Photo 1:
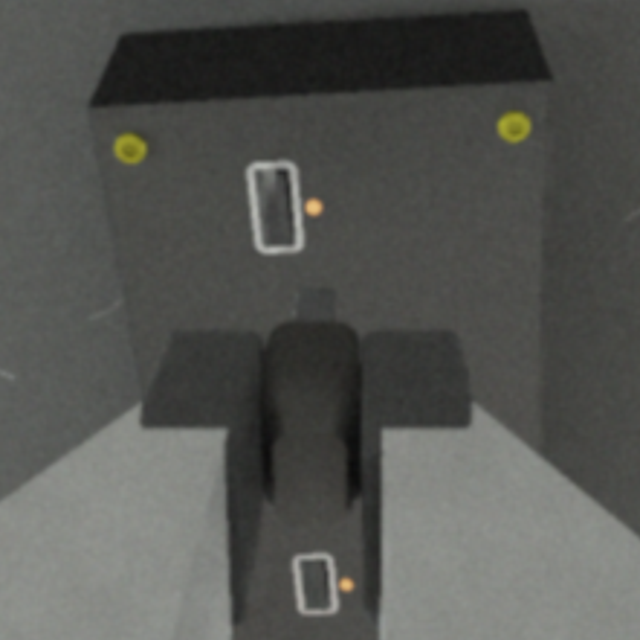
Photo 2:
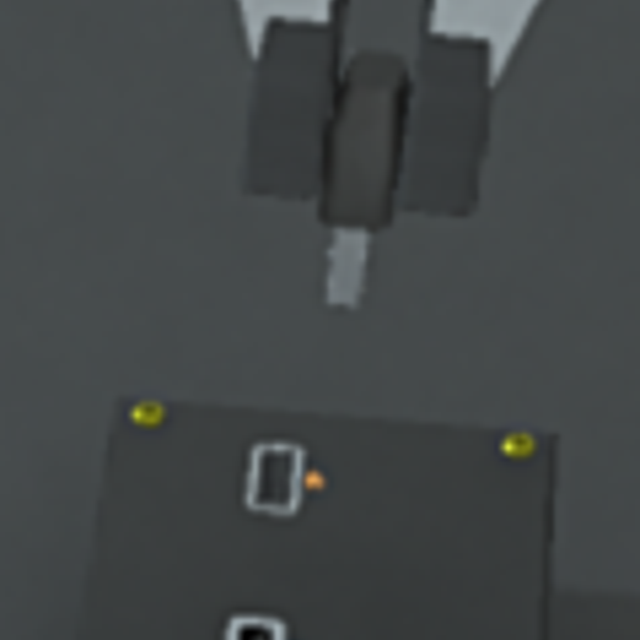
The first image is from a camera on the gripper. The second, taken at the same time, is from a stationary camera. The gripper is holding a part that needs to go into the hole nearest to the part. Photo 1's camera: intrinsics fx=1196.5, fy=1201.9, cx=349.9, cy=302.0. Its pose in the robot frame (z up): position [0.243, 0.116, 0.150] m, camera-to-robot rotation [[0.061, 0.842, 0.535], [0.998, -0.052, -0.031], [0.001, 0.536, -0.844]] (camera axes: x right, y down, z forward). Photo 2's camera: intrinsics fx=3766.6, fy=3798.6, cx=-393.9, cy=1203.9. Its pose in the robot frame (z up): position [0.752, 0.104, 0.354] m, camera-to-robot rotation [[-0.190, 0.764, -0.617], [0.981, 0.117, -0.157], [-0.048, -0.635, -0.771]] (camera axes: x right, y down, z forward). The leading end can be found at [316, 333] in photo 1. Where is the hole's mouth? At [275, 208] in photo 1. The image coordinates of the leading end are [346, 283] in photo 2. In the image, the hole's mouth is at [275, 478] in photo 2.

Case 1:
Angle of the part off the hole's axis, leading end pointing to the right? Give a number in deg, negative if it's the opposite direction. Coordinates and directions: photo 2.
-1

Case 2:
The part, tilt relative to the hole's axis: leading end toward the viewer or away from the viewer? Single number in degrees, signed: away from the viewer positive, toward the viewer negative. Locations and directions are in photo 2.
-7

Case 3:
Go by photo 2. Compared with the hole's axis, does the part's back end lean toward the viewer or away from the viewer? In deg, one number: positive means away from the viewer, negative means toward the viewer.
7

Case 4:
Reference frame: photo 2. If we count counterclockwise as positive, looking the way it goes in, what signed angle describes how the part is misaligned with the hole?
-3°

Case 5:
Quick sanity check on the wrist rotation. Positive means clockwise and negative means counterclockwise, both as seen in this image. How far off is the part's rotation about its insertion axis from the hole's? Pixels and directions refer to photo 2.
3°

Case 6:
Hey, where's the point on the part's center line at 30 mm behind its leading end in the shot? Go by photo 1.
[310, 474]

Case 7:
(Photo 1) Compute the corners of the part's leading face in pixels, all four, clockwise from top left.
[296, 287], [334, 286], [335, 377], [298, 377]

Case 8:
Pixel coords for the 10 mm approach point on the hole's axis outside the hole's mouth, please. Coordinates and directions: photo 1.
[272, 242]

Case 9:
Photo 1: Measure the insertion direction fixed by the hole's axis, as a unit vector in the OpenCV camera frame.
[0.00, -0.54, 0.84]

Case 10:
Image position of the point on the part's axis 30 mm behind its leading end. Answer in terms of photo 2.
[375, 77]

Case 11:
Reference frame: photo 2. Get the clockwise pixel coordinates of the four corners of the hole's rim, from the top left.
[260, 447], [297, 450], [290, 509], [252, 505]

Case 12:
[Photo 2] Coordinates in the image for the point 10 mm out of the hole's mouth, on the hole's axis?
[281, 422]

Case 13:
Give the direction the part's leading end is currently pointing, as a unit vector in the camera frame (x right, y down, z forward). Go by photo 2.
[0.01, 0.72, 0.69]

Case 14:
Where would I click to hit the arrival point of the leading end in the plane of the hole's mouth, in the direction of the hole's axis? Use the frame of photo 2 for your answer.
[322, 478]

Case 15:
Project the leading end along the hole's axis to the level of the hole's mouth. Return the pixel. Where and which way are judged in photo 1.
[321, 200]

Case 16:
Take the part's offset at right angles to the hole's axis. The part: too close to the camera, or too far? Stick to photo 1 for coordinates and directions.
Too close

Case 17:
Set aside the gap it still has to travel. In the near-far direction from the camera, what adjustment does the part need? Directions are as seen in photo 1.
Move it farther from the camera.
